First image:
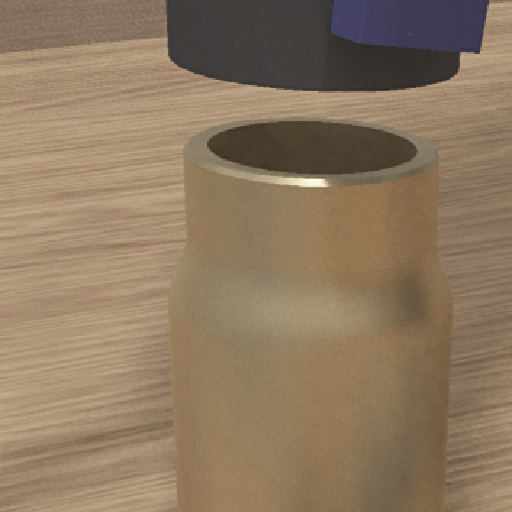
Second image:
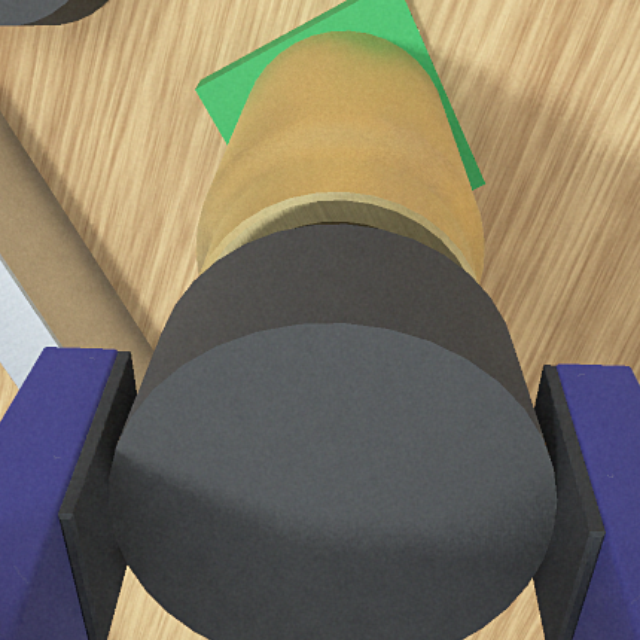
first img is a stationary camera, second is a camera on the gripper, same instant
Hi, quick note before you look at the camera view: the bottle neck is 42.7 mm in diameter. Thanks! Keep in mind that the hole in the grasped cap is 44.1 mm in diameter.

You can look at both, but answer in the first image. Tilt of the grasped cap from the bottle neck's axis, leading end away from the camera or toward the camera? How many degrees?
0 degrees
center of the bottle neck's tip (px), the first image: (314,145)
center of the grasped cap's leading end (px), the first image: (317,61)
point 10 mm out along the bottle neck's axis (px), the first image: (314,87)
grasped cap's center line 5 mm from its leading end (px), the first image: (317,30)
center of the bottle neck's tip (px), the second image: (337,335)
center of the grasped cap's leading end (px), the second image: (335,393)
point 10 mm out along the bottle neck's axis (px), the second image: (336,371)
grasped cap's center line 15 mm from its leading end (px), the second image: (333,463)
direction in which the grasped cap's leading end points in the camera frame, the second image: [0.02, -0.51, 0.86]
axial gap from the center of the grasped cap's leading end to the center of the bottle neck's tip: 14.5 mm
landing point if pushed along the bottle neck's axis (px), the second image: (337,339)
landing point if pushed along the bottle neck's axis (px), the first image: (317,145)
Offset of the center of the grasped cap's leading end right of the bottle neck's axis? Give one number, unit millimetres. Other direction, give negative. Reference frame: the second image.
0.1
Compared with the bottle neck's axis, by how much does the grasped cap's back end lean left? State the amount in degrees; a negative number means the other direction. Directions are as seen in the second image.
0
